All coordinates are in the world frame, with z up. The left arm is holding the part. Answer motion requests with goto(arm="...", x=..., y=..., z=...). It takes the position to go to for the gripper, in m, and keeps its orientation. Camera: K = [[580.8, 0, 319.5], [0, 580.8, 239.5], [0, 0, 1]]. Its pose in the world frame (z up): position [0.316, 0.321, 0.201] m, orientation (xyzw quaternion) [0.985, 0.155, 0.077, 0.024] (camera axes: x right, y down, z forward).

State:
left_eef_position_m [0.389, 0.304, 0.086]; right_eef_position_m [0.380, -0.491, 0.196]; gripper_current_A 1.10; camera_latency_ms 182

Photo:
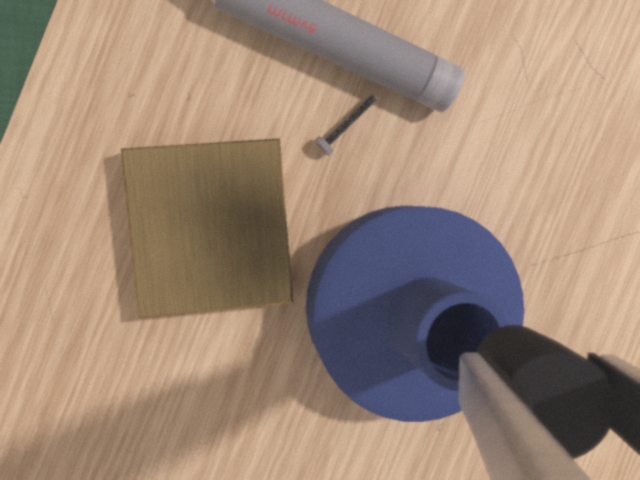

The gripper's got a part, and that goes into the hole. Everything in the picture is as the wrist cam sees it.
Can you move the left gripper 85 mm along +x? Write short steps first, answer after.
Now at [0.389, 0.304, 0.086]
Move by [0.085, 0.000, 0.000]
x: 0.389 + 0.085 = 0.474
y: 0.304 + 0.000 = 0.304
z: 0.086 + 0.000 = 0.086
Final answer: goto(arm="left", x=0.474, y=0.304, z=0.086)
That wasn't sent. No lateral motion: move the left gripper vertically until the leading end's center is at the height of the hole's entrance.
goto(arm="left", x=0.389, y=0.304, z=0.072)
